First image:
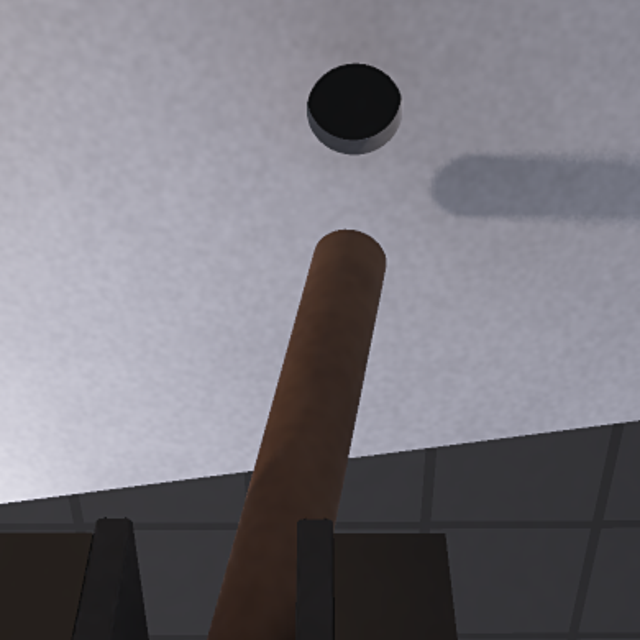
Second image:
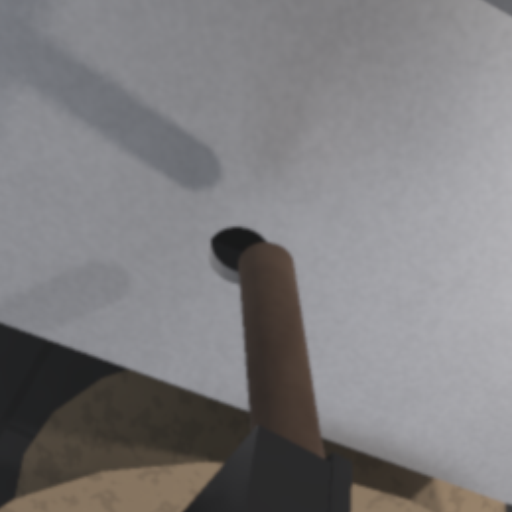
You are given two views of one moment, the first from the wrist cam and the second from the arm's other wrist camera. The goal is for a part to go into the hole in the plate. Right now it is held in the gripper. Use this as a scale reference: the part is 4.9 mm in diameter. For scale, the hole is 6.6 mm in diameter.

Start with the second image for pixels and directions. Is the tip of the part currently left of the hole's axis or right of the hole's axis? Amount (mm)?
Right, 2.4 mm

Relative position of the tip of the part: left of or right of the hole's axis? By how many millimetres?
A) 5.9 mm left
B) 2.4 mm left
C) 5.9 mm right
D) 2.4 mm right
D

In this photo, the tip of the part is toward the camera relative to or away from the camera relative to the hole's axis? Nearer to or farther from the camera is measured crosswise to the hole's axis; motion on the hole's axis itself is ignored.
Toward

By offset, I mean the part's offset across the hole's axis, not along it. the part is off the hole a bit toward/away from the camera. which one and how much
toward, 5.5 mm

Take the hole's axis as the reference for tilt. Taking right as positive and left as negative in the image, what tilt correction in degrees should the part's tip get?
10°
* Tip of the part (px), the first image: (350, 257)
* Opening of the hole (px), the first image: (354, 110)
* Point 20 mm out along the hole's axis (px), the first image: (363, 268)
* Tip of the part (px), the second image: (266, 264)
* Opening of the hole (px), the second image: (240, 256)
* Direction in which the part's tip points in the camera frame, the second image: [-0.17, -0.69, 0.70]
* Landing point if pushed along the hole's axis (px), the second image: (275, 214)
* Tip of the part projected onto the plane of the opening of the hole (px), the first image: (347, 190)

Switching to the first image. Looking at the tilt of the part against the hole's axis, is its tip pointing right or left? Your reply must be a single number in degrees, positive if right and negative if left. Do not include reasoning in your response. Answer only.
9

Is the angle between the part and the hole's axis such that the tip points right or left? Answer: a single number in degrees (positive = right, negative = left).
9
